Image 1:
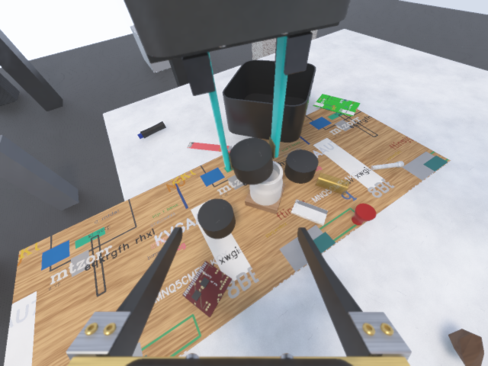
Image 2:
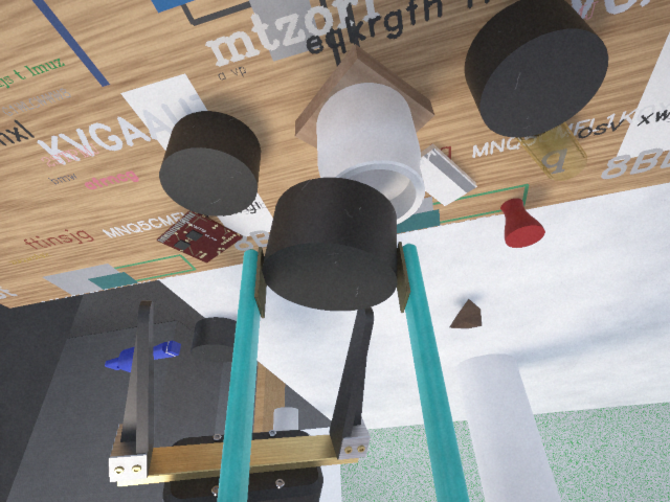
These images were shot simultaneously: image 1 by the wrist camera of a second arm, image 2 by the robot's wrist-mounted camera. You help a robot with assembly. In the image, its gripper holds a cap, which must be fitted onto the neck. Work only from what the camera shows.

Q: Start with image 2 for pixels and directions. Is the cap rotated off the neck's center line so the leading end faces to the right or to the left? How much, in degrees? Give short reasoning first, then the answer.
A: Leading end at (335, 219)
20 mm back along its center line: (330, 267)
If it were straight, that would be at (338, 266)
The difference has a component of 8.1 px to the left
At about 3.05 px/mm, that's 8.1 / 3.05 = 2.7 mm
Its back end leans asin(2.7 / 20) = 8° that way, so its leading end points to the right
Final answer: right, 8°
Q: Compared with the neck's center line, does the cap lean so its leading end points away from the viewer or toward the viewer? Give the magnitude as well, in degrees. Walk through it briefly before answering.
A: Leading end at (335, 219)
20 mm back along its center line: (330, 267)
If it were straight, that would be at (338, 266)
The difference has a component of 0.3 px away from the viewer
At about 1.68 px/mm, that's 0.3 / 1.68 = 0.2 mm
Its back end leans asin(0.2 / 20) = 1° that way, so its leading end points toward the viewer
Final answer: toward, 1°
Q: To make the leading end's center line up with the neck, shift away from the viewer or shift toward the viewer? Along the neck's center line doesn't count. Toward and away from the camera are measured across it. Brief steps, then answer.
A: Image 2: leading end at (335, 219), neck at (374, 200)
Image 1: leading end at (253, 168), neck at (266, 171)
Let g be the gap along the axis, d the offset away from image 2's camera, and s the offset to the right in image 2
s ≈ -14.8 mm
In image 2 it looks 4.7 mm out along the axis: 0.74 g + 0.67 d + 0.05 s = 4.7
In image 1 it looks 2.5 mm out along the axis: 0.64 g - 0.67 d + 0.37 s = 2.5
Solving: g = 9.7 mm, d = -2.6 mm
Final answer: away
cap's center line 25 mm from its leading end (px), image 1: (250, 153)
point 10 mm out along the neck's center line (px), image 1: (266, 165)
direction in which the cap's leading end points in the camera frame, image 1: [0.20, 0.52, 0.83]
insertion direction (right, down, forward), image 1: [0.08, 0.58, 0.81]
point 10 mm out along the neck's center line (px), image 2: (377, 220)
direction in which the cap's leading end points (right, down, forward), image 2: [0.10, -0.82, 0.56]
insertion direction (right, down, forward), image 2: [-0.03, -0.81, 0.58]
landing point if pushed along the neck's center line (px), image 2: (334, 199)
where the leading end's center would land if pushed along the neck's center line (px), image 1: (253, 173)
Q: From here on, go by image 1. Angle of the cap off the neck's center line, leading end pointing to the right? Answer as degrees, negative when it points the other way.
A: 7
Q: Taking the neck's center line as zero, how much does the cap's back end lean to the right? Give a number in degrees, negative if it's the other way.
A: -7
